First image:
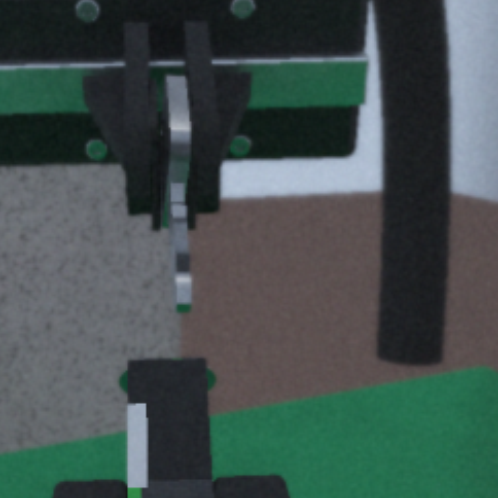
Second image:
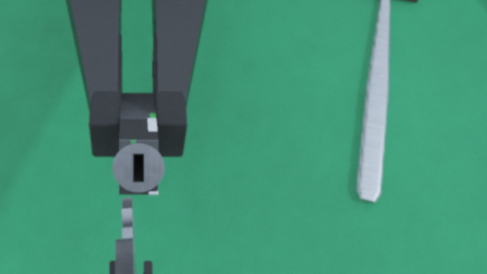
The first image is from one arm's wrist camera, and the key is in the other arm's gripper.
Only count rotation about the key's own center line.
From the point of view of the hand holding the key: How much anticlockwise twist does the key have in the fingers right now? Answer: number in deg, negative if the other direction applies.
5

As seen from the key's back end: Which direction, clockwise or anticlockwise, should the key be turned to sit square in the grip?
clockwise
